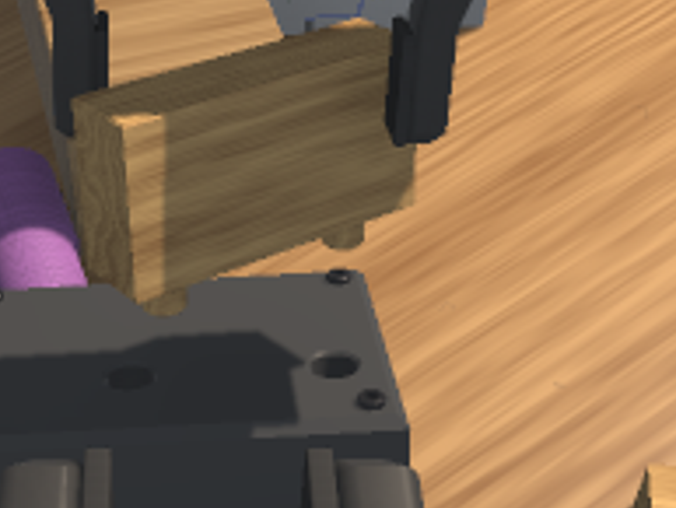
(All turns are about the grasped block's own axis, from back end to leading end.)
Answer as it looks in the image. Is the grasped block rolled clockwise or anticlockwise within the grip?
Anticlockwise
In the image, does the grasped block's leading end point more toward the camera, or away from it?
Away
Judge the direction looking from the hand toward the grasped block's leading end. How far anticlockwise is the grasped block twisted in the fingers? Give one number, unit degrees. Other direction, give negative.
32
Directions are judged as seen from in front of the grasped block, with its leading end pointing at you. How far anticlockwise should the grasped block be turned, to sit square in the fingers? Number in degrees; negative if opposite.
32
